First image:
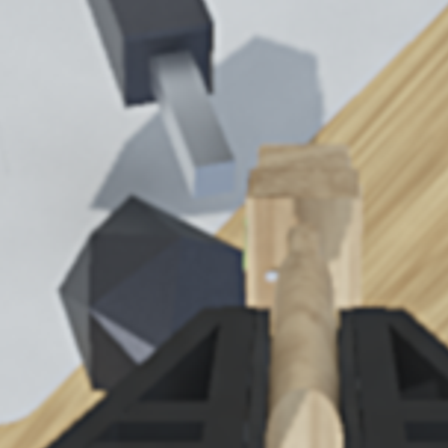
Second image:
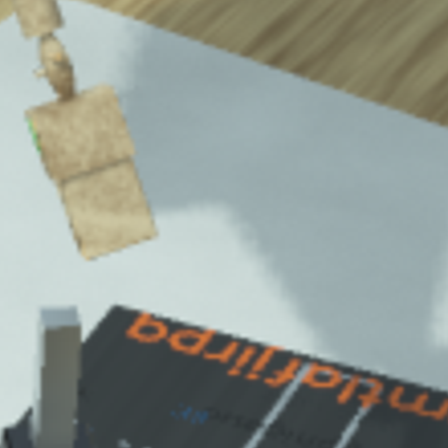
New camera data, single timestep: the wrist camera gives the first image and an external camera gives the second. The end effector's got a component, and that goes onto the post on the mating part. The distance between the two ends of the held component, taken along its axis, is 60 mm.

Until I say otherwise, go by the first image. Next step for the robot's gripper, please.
Tilt the component's tail end 9 degrees right and 31 degrees farther from the camera, pivoting on its leading end. Shift the component 9.7 mm left and 1.8 mm farther from the camera. Then guide it straight on.
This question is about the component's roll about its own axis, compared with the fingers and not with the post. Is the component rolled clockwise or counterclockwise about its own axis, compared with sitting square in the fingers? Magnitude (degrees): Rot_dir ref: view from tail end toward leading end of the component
0 degrees
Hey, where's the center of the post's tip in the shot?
[214, 179]
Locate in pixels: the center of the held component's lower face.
[303, 186]
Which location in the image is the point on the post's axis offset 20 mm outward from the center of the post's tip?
[261, 299]
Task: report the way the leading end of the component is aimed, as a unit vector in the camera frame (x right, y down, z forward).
[0.00, -0.39, 0.92]
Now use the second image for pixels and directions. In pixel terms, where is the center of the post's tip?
[60, 316]
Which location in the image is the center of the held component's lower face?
[119, 245]
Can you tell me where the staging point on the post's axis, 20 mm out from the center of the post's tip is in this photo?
[67, 191]
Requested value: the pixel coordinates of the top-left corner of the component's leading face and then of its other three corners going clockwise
[79, 254], [151, 229], [159, 236], [86, 261]
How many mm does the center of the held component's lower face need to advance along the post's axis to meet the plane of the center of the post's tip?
8.3 mm
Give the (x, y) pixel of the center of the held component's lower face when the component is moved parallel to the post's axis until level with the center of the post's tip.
[115, 296]
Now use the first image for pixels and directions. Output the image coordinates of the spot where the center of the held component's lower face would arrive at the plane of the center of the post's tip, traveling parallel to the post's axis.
[282, 139]
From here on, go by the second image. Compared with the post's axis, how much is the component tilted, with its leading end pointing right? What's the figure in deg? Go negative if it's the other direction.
23
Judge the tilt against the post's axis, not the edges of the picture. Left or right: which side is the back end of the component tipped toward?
Left
